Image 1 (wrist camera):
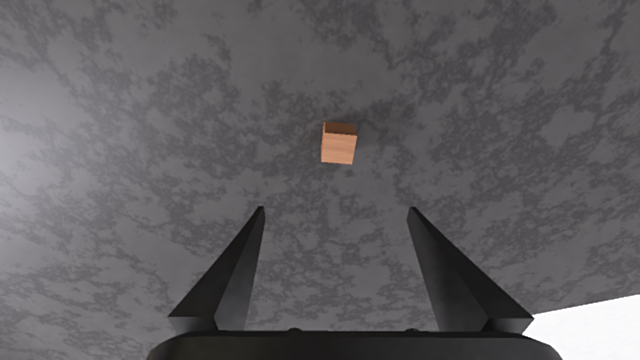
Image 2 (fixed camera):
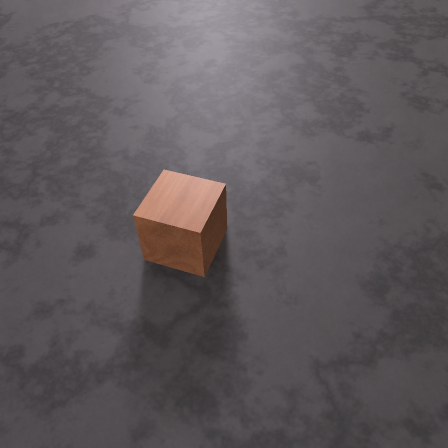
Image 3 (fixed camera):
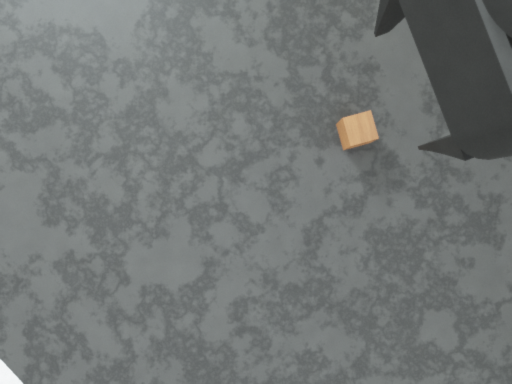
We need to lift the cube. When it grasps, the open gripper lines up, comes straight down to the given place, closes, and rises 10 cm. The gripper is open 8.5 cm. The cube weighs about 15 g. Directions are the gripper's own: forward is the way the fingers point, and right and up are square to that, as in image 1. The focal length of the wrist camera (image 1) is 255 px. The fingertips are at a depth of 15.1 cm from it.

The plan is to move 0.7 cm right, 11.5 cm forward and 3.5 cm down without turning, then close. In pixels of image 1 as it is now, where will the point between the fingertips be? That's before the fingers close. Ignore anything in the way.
(336, 167)

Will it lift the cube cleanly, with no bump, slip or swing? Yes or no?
No
